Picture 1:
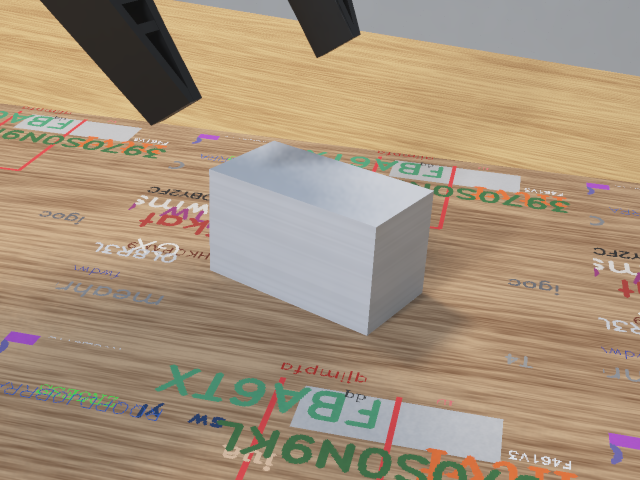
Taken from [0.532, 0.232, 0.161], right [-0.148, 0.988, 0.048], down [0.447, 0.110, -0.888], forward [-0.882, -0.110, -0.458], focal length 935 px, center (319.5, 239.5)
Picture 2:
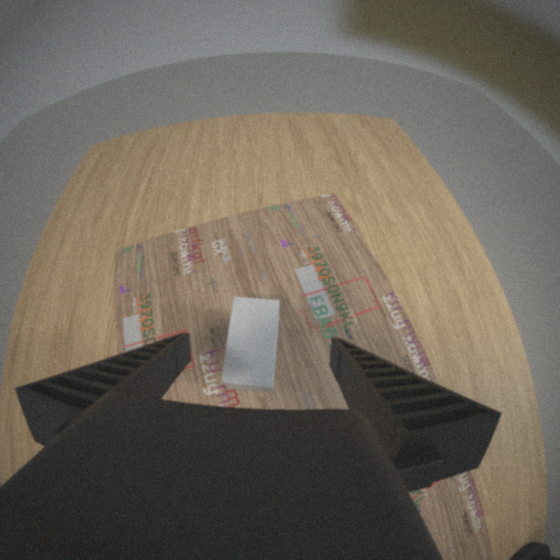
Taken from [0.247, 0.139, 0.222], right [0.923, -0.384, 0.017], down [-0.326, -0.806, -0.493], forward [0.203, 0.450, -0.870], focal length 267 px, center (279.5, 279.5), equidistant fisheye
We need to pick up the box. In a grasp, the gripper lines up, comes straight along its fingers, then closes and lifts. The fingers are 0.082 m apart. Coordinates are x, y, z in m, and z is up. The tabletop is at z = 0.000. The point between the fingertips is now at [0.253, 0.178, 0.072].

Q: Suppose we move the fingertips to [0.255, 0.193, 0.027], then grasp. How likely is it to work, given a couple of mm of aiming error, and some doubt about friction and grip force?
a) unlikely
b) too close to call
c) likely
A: c
